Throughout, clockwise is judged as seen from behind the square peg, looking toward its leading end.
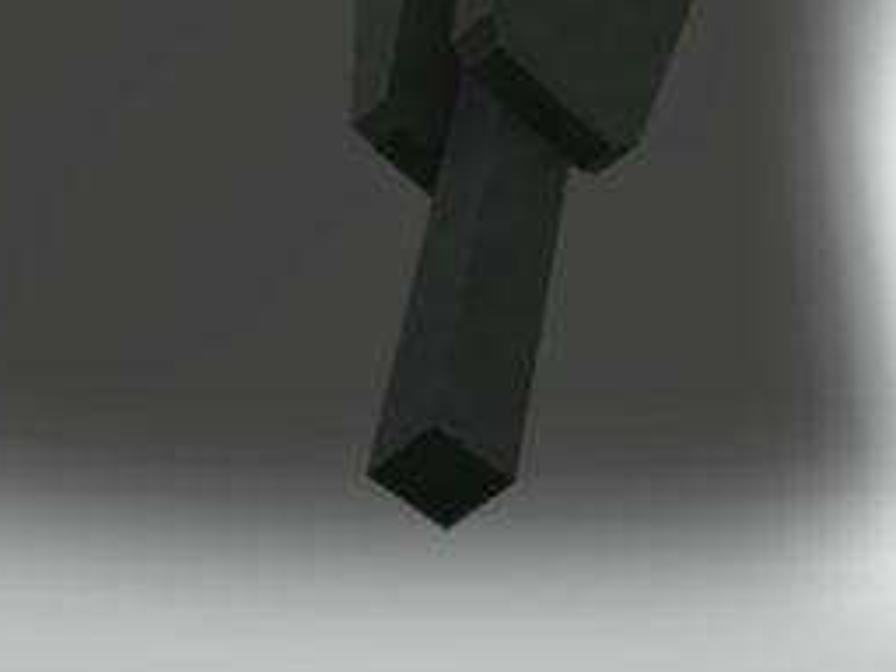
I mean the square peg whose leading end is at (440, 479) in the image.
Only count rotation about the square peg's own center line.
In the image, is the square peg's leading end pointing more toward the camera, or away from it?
toward
